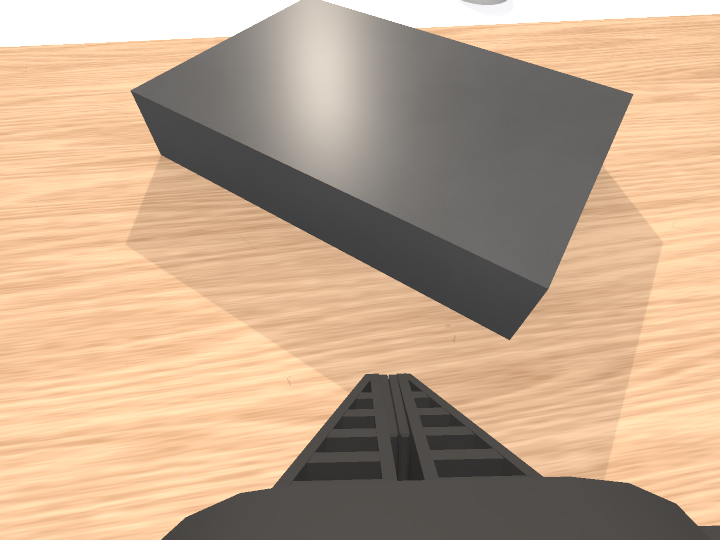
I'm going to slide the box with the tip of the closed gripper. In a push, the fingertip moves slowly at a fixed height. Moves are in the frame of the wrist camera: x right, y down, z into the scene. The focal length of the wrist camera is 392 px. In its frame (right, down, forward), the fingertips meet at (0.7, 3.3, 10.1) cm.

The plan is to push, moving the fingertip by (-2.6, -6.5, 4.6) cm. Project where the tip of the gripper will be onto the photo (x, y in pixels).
(307, 183)

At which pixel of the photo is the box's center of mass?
(384, 126)

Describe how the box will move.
It slides, and turns clockwise by about 15° (seen from above).

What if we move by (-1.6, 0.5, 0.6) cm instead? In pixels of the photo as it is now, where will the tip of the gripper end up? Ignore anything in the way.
(328, 408)
